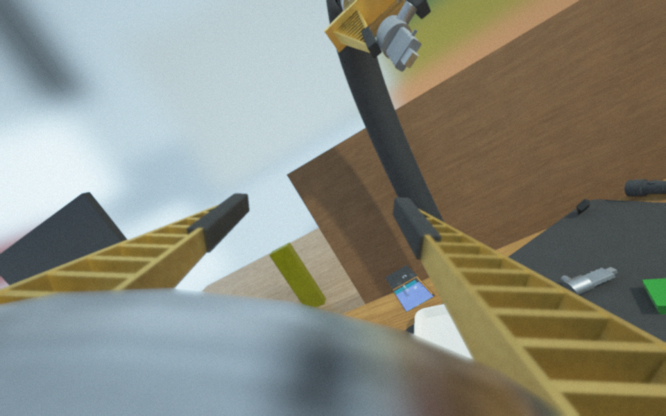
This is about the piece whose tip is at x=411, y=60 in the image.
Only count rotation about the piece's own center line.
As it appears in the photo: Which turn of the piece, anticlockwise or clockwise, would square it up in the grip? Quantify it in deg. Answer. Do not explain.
22 deg clockwise
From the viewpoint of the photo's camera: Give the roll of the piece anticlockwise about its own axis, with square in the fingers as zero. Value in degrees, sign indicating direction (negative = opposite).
22
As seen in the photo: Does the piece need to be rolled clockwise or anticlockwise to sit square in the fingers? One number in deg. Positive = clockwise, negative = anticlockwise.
22
